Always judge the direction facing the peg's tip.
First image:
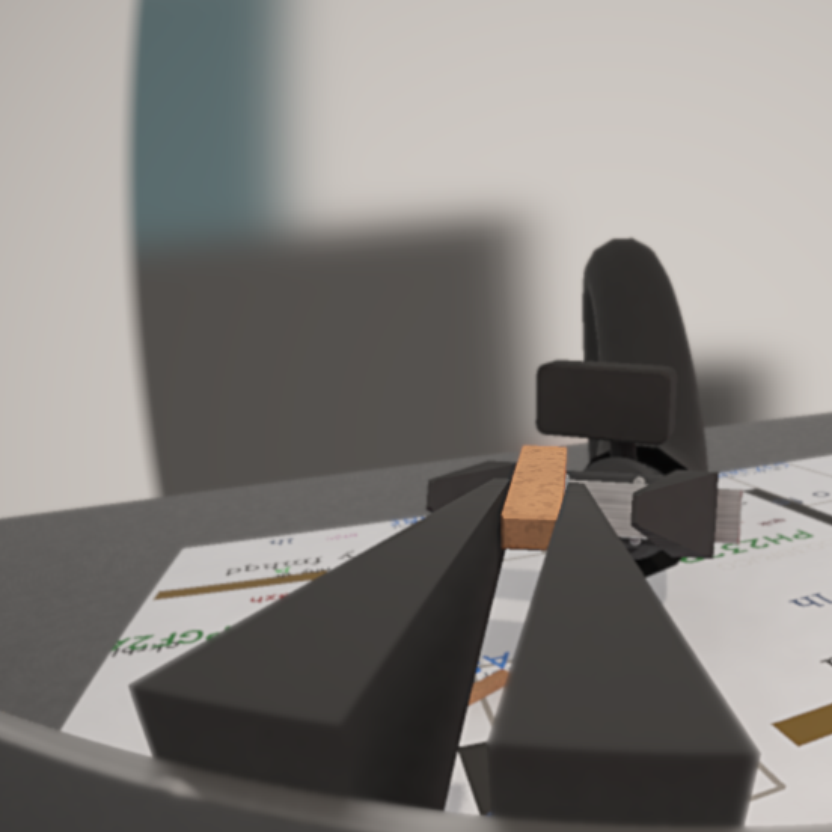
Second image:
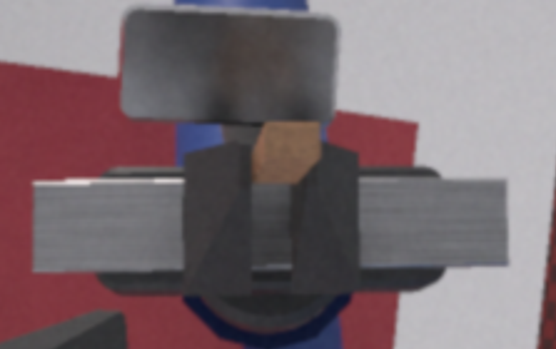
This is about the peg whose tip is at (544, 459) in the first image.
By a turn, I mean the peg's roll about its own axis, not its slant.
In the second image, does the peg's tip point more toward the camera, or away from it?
Toward
